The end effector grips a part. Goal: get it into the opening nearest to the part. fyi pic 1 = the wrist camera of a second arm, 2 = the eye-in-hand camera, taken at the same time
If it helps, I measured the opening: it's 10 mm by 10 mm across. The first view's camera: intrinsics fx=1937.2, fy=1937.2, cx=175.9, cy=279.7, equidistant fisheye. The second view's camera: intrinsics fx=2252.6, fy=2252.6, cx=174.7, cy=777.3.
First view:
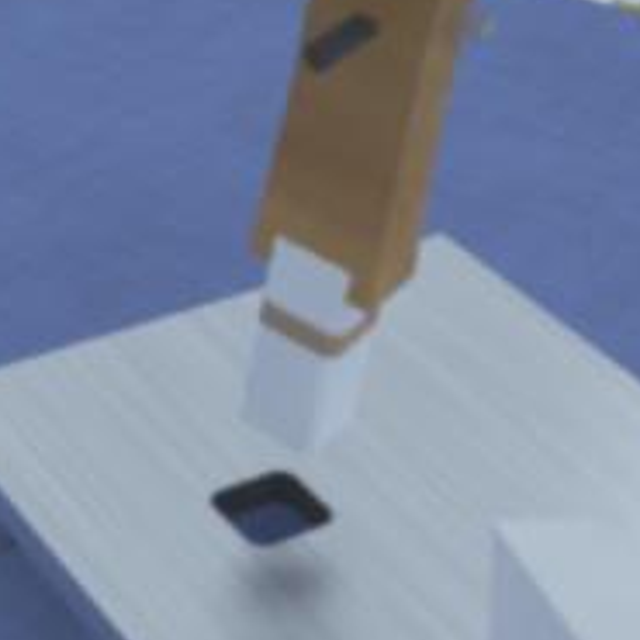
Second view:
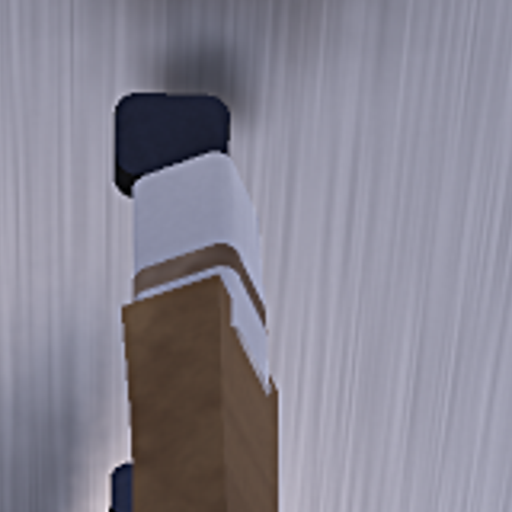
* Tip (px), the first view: (295, 417)
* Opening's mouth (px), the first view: (271, 507)
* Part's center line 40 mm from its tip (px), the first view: (376, 62)
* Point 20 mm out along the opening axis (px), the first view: (282, 338)
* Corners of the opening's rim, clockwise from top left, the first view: (201, 495), (285, 465), (342, 519), (255, 552)
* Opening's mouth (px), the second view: (171, 147)
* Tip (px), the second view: (196, 202)
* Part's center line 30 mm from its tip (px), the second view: (205, 450)
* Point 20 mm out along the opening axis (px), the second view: (165, 267)
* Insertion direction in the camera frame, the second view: [0.02, -0.68, 0.73]
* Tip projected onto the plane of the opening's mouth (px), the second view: (198, 145)
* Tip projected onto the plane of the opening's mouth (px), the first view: (289, 498)
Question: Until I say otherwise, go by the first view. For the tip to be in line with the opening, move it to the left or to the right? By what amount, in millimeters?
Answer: Left, 2 mm
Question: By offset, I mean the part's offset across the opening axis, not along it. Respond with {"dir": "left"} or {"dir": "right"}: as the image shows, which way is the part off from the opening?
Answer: {"dir": "right"}
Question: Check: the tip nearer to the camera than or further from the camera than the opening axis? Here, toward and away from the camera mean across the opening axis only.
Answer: Further
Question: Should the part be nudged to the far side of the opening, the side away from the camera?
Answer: No
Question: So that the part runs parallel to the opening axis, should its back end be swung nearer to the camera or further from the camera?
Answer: Further
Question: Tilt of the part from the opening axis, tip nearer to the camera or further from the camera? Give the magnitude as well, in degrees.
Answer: Further, 5.1°
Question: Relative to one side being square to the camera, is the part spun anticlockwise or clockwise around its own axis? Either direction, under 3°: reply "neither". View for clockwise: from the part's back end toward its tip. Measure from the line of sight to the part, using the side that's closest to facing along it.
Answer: Clockwise
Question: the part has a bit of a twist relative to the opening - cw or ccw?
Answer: ccw
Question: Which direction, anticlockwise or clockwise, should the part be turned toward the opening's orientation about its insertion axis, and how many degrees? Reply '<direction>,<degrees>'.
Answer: clockwise,24.0
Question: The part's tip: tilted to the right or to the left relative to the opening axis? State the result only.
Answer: Left
